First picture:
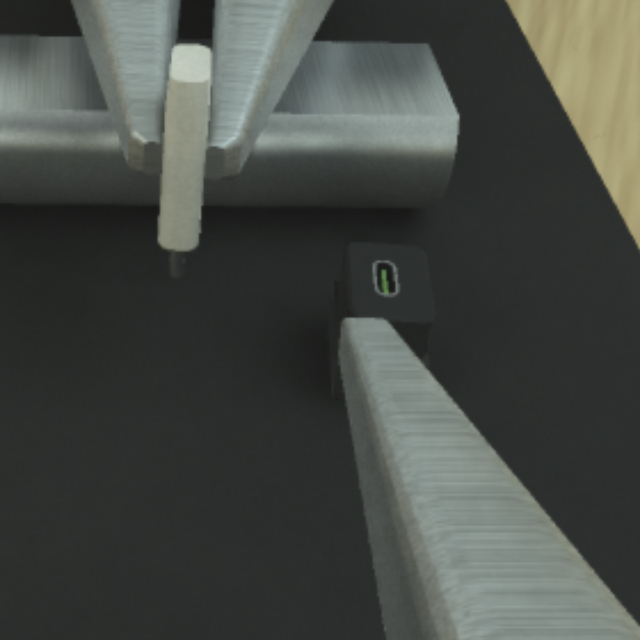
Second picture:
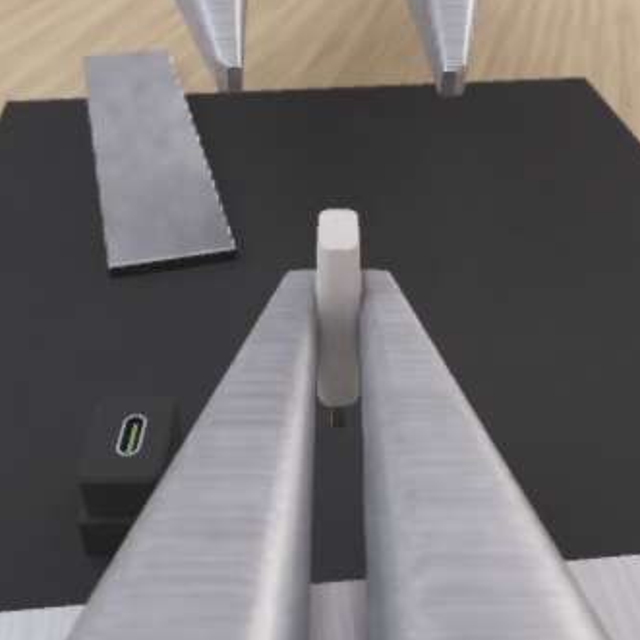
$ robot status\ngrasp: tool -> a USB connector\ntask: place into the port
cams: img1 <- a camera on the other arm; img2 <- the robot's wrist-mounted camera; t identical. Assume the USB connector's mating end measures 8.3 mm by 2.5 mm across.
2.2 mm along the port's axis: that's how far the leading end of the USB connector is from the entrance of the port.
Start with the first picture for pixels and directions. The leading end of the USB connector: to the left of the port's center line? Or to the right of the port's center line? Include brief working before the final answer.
Tip at (177, 263), port at (385, 278)
Gap along the axis ≈ 2.2 mm
Pushed straight in, it lands at (176, 273)
Its miss has a component of 207.8 px left
Scale that way ≈ 5.92 px/mm
Offset = 207.8 / 5.92 = 35.1 mm
Answer: left
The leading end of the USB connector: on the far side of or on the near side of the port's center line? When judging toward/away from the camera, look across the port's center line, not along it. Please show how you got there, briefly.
The first picture: tip at (177, 263), port at (385, 278)
The second picture: tip at (338, 412), port at (131, 434)
Let g be the gap along the axis, d the offset away from the first picture's camera, and s the offset to the right in the first picture
s ≈ -35.1 mm
In the first picture it looks -4.1 mm out along the axis: 0.8 g + 0.6 d + 0.06 s = -4.1
In the second picture it looks -3.9 mm out along the axis: 0.73 g - 0.63 d + 0.27 s = -3.9
Solving: g = 2.2 mm, d = -6.3 mm
Answer: near side
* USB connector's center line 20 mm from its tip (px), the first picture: (184, 162)
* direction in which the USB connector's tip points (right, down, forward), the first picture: [-0.05, 0.74, 0.67]
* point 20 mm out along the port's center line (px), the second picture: (114, 344)
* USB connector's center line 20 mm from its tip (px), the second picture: (338, 321)
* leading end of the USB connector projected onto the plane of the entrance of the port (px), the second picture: (338, 422)
